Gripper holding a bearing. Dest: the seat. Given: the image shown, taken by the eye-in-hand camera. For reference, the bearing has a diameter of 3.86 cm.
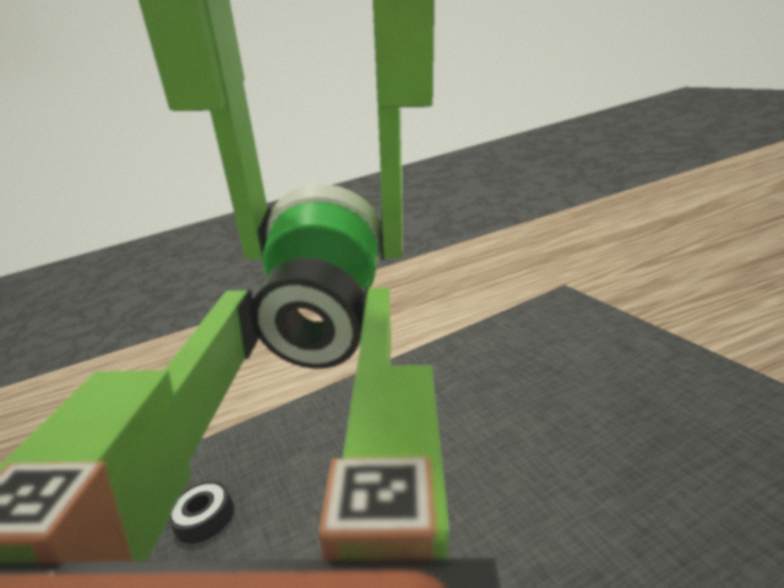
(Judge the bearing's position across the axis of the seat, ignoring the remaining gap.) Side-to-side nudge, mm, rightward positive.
-1.0 mm

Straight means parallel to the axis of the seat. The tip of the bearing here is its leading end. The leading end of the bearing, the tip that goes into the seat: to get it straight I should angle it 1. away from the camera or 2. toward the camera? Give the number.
2

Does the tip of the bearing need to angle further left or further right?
Further left

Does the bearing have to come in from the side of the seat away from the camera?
No

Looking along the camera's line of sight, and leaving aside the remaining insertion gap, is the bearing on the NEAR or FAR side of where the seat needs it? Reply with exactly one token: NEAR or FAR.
NEAR
